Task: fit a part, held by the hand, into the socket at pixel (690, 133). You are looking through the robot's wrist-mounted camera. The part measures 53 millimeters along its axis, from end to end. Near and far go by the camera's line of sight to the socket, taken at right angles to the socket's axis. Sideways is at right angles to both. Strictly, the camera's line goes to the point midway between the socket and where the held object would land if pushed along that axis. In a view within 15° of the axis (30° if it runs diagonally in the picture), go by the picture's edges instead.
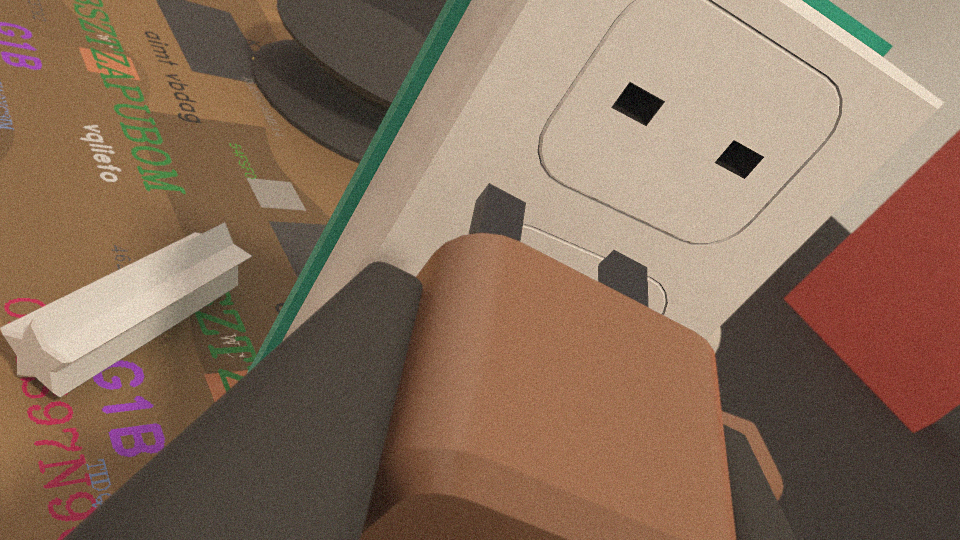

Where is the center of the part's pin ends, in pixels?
(563, 232)
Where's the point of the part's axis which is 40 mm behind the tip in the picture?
(543, 467)
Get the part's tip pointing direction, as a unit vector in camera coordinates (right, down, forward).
[0.14, -0.70, 0.70]
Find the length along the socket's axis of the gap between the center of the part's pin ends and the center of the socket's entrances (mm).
14.2 mm
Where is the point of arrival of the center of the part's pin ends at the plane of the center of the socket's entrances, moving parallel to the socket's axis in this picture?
(546, 182)
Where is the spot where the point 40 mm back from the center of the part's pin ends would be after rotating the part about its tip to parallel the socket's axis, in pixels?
(635, 446)
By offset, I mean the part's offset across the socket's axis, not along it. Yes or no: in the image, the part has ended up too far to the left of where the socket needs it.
Yes
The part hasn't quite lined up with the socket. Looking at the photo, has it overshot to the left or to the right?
It has overshot to the left.
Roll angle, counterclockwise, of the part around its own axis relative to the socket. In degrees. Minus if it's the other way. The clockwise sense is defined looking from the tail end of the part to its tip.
1
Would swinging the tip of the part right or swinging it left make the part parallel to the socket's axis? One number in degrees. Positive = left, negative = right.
15
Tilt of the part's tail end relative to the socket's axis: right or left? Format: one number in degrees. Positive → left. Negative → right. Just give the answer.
15
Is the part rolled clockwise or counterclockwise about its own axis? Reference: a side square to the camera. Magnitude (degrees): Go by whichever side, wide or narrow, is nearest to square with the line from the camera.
clockwise, 30 deg
